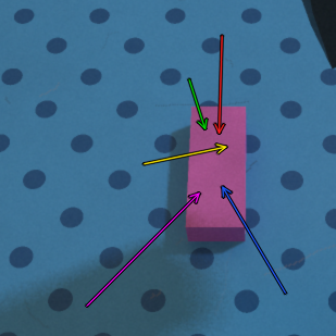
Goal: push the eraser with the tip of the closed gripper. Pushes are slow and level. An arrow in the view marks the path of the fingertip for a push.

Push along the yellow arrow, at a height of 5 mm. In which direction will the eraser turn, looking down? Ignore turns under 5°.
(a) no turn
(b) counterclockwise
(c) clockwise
c
